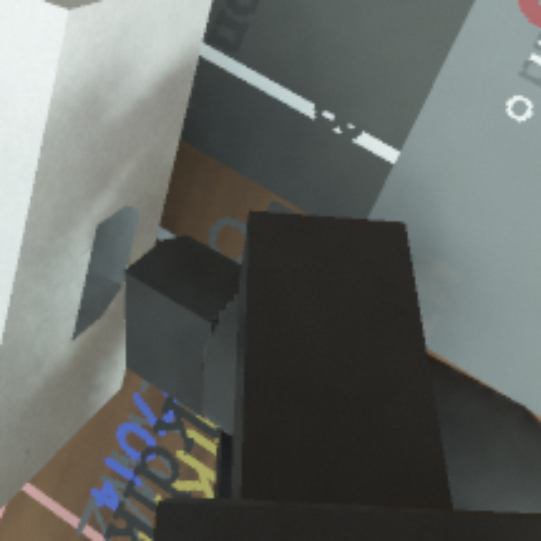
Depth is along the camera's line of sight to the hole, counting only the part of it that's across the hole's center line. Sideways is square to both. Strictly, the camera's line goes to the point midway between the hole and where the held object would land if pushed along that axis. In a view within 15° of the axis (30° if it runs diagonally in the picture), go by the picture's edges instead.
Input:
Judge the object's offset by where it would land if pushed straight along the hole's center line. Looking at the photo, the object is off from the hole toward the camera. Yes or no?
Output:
Yes
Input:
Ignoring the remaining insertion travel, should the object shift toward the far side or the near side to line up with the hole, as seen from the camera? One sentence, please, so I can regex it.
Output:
It should shift toward the far side.
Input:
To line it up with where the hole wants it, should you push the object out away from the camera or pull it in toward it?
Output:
Push out
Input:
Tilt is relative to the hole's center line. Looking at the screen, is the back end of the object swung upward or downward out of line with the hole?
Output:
downward
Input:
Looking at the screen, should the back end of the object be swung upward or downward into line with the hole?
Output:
upward
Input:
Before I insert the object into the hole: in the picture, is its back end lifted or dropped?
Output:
Dropped
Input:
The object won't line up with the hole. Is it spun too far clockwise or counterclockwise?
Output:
It's spun 18° too far counterclockwise.
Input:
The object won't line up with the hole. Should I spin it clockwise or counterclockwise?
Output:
Spin it 18° clockwise.
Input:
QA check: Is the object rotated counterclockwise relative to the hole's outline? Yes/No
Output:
Yes
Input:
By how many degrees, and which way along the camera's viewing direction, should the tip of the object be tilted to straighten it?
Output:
11° toward the camera
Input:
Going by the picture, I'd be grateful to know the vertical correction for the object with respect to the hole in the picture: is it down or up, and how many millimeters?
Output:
Up, 0.7 mm
